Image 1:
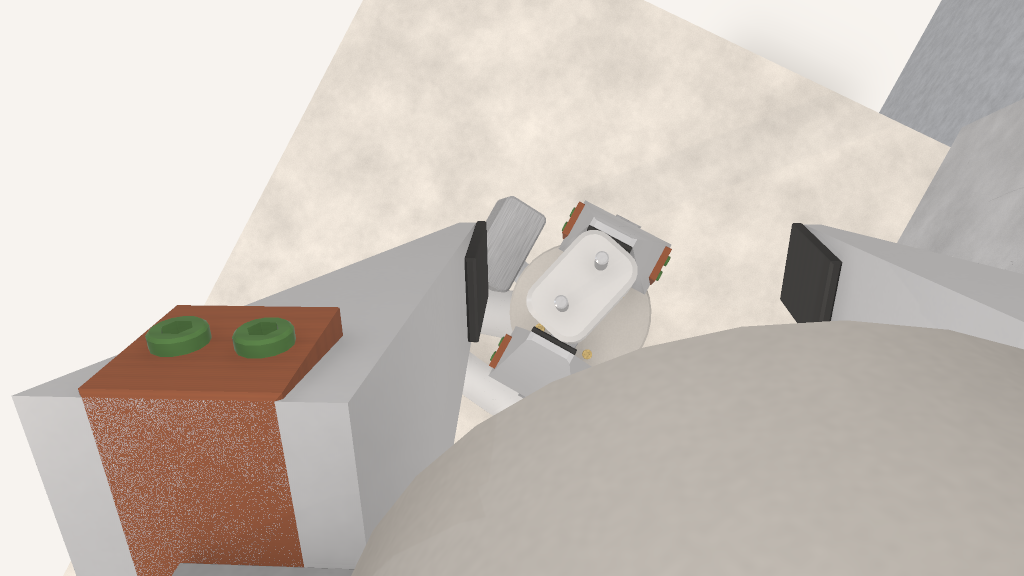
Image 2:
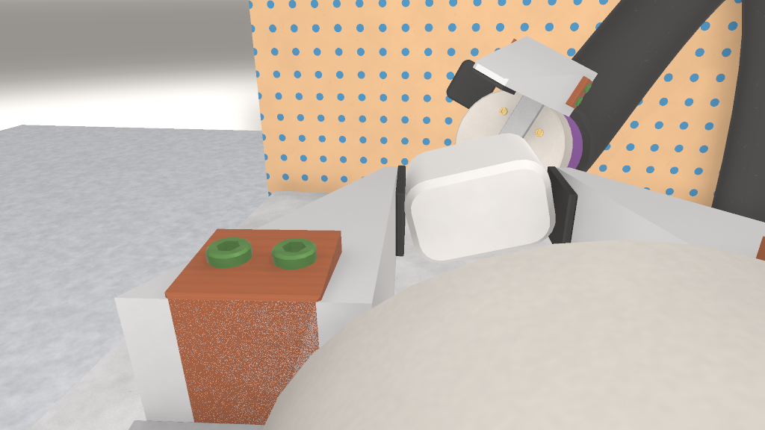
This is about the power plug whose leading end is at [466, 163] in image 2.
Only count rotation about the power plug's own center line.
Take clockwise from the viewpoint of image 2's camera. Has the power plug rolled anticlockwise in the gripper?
yes
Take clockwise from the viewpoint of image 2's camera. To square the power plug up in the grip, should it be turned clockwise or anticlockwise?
clockwise
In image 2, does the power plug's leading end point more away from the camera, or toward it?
away
